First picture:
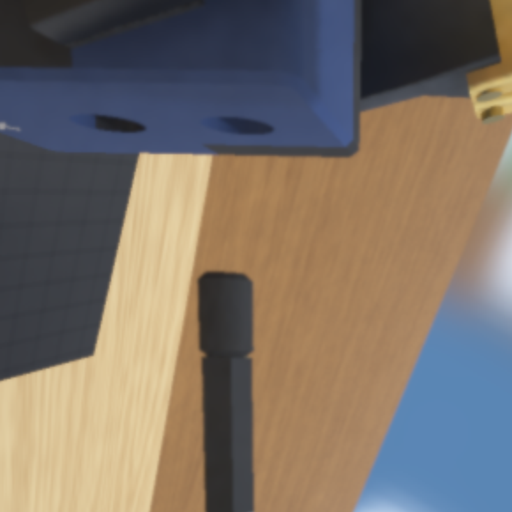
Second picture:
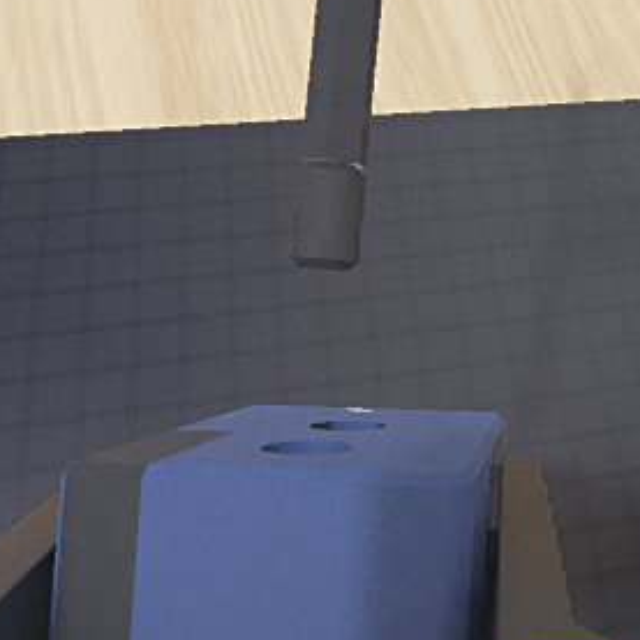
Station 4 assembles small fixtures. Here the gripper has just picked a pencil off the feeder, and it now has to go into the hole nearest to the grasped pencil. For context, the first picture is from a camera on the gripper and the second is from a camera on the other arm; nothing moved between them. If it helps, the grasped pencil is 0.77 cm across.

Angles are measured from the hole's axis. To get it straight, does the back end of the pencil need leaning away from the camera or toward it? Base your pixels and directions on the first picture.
Away from the camera
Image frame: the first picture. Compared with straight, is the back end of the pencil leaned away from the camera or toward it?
Toward the camera
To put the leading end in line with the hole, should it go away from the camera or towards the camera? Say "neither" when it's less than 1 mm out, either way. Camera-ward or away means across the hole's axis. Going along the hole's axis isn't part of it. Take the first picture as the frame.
neither
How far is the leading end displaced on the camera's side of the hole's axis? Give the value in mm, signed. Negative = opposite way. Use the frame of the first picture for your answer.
-0.7
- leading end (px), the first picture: [225, 273]
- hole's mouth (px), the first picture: [238, 126]
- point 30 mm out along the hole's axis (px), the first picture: [242, 344]
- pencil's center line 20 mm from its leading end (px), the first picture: [227, 411]
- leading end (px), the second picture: [323, 268]
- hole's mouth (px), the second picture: [307, 447]
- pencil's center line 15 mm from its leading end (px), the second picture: [336, 139]
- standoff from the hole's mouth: 19.9 mm
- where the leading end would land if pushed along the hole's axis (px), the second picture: [313, 444]
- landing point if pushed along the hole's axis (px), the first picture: [221, 125]
